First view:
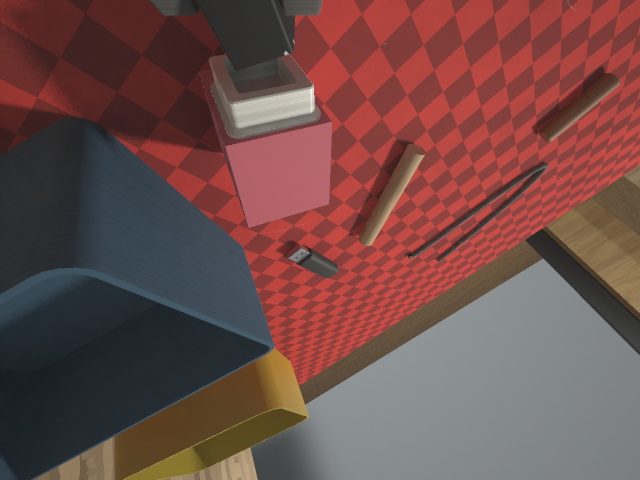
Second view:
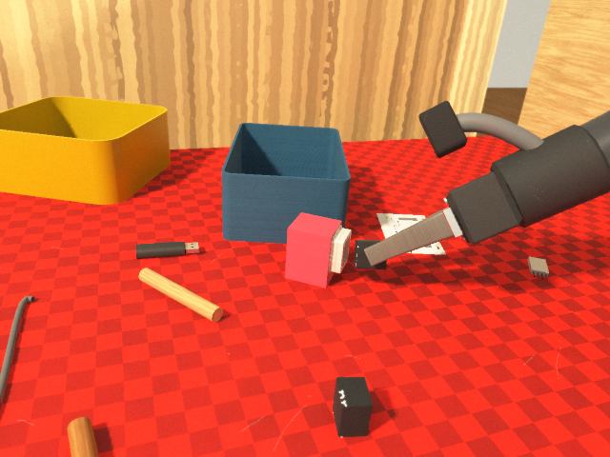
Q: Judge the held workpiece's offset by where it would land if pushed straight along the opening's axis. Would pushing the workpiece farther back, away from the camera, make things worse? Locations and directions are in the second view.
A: No
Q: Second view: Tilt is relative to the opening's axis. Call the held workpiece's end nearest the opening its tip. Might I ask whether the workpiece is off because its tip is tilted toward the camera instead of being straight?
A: Yes
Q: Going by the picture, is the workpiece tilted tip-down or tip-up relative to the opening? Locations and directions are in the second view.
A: tip-down
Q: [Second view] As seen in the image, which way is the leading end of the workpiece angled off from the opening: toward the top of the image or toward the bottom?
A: bottom
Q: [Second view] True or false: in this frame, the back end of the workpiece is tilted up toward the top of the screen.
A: True
